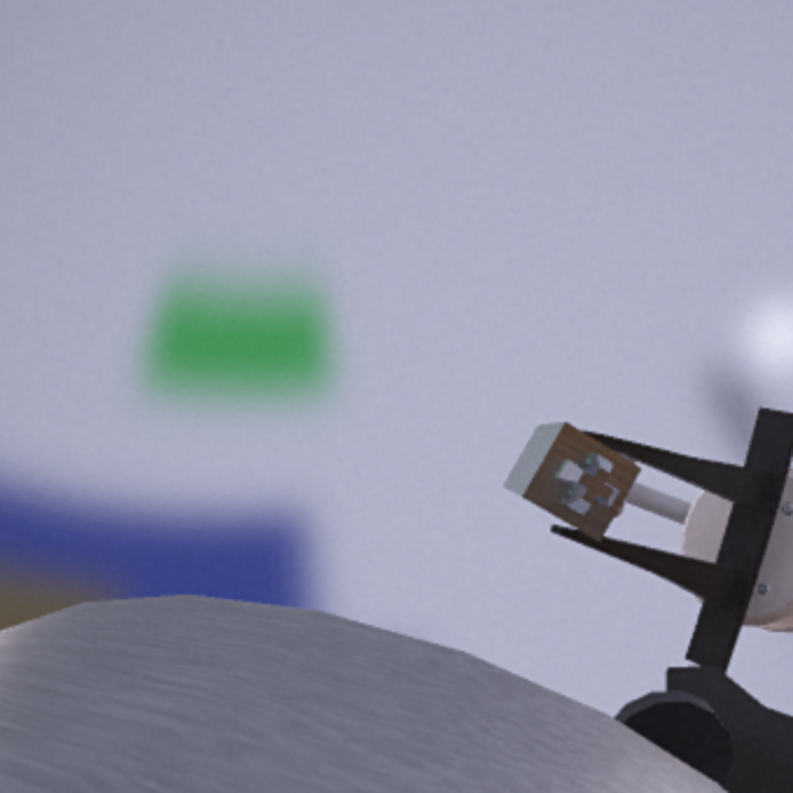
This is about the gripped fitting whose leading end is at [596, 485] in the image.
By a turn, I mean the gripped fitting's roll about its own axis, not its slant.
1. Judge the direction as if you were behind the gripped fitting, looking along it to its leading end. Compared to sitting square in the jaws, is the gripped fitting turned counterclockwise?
Yes
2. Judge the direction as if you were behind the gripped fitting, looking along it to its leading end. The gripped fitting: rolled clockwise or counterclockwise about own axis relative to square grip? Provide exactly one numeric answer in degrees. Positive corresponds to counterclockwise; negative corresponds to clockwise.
14
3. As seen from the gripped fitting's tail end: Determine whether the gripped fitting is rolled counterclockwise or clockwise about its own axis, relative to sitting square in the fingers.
Counterclockwise
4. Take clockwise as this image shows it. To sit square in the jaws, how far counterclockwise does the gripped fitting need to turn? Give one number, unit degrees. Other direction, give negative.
14
